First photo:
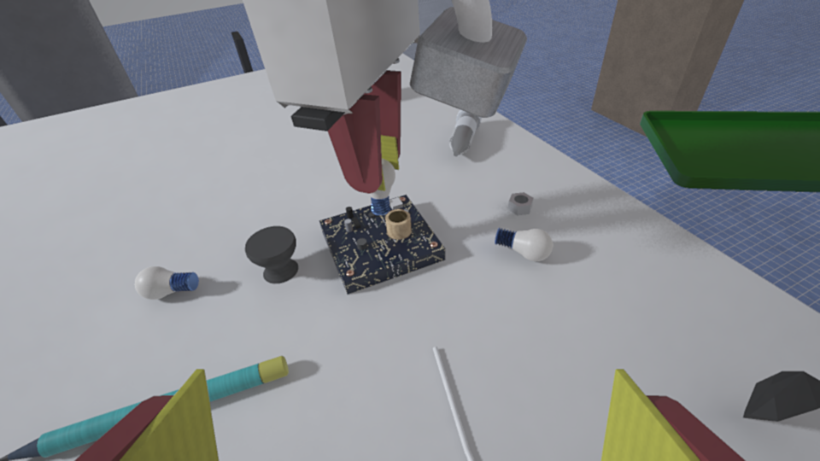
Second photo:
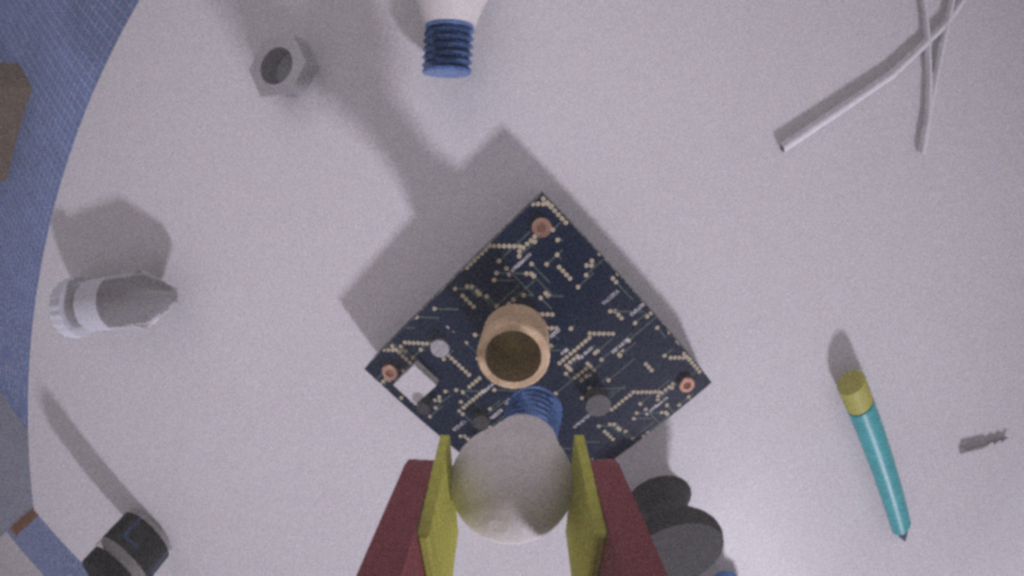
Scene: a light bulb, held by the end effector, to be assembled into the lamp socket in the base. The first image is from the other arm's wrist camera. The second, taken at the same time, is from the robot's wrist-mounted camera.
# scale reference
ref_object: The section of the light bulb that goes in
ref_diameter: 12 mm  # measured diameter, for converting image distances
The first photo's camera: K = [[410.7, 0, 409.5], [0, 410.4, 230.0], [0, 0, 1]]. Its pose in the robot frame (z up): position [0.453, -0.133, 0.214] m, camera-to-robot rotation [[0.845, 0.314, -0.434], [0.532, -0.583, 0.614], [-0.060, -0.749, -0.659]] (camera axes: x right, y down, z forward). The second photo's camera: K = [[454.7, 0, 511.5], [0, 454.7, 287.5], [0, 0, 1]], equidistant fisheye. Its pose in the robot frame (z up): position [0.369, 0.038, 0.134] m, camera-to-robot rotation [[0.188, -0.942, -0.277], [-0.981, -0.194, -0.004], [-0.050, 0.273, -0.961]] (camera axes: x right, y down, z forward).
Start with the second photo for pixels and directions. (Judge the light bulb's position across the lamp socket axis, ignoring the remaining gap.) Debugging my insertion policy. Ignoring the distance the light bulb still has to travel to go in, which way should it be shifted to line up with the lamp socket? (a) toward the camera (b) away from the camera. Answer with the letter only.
a
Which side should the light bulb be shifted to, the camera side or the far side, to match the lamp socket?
The camera side, 8.9 mm.
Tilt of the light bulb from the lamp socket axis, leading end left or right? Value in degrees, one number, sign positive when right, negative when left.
9
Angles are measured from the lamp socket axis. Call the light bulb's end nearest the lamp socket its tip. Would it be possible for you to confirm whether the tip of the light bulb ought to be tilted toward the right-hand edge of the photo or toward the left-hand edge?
It ought to be tilted toward the left-hand edge.
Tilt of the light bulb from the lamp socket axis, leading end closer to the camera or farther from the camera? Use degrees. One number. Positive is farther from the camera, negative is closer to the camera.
-1
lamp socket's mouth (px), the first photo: (397, 216)
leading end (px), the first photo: (380, 211)
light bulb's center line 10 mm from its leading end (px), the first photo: (379, 197)
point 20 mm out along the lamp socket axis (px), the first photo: (395, 191)
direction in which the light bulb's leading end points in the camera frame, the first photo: [0.02, 0.84, 0.54]
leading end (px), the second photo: (535, 408)
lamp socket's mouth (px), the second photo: (513, 357)
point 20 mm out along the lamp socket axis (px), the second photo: (507, 402)
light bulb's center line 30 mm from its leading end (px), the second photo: (505, 503)
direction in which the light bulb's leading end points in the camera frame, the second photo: [0.20, -0.28, 0.94]
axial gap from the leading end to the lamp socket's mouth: 6.5 mm
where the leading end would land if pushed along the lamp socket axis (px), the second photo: (535, 393)
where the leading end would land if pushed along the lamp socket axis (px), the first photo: (381, 218)
